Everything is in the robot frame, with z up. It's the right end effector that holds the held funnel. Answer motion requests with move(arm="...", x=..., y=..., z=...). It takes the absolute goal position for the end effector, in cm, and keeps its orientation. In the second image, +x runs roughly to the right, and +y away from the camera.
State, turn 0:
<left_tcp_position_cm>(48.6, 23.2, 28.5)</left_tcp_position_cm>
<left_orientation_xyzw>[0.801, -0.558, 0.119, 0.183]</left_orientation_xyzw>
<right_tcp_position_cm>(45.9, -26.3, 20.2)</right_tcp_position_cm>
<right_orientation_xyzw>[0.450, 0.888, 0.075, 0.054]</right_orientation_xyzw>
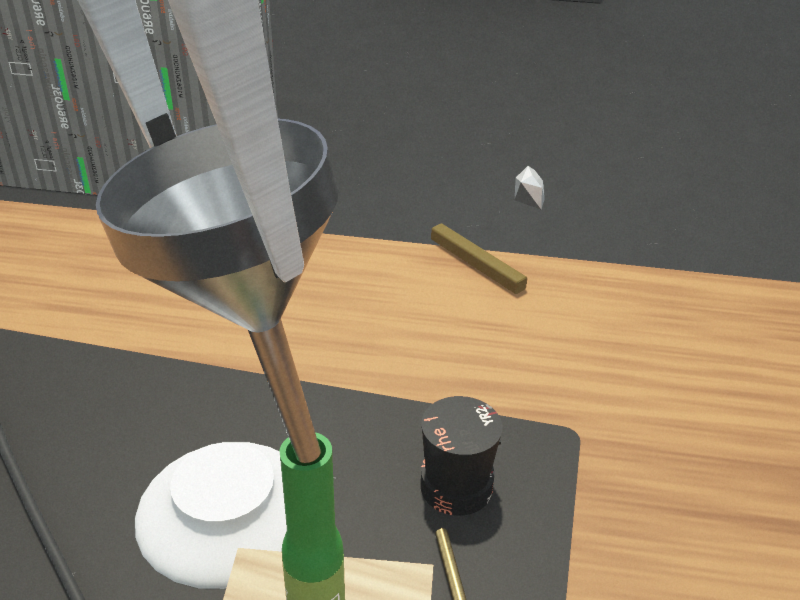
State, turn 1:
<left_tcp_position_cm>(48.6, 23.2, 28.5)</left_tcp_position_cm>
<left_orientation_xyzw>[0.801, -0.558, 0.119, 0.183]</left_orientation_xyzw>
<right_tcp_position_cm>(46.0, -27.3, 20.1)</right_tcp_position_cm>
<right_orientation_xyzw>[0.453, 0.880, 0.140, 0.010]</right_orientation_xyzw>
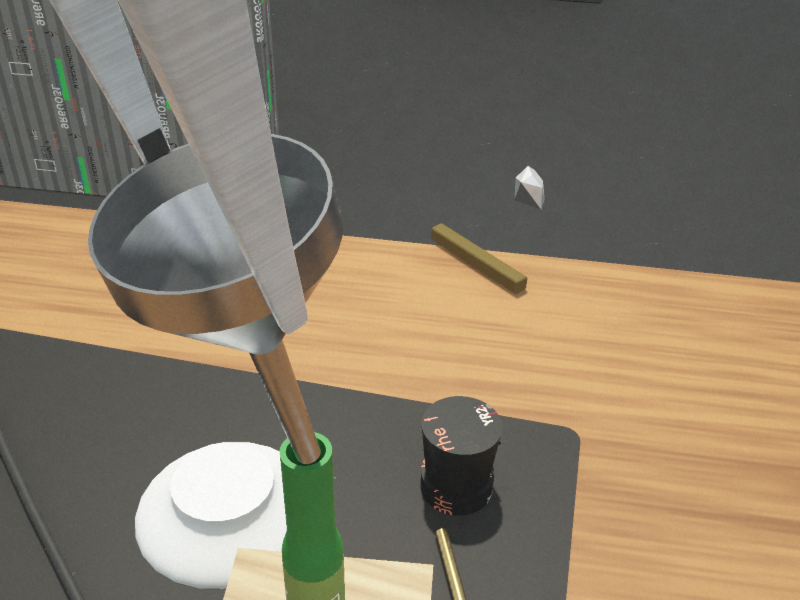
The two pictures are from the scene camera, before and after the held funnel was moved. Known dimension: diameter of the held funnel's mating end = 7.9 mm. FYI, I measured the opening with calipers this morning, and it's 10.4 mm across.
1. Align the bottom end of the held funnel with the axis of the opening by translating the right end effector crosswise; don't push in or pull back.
move(arm="right", x=45.9, y=-26.9, z=20.1)
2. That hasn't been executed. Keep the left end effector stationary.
move(arm="left", x=48.6, y=23.2, z=28.5)
